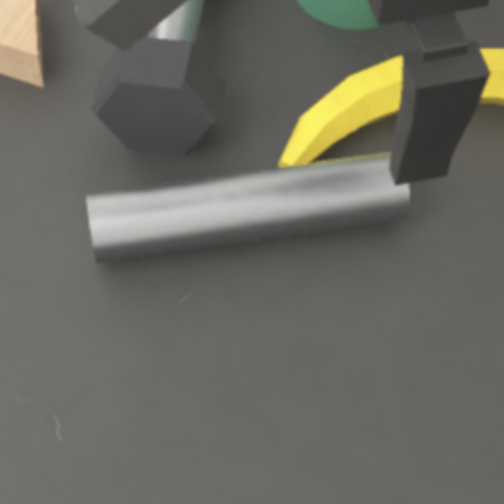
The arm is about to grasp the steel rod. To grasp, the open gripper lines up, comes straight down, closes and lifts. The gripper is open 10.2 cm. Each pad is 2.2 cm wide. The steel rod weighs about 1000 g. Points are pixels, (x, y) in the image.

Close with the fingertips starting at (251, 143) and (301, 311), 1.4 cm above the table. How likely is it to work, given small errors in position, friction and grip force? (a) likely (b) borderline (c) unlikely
b
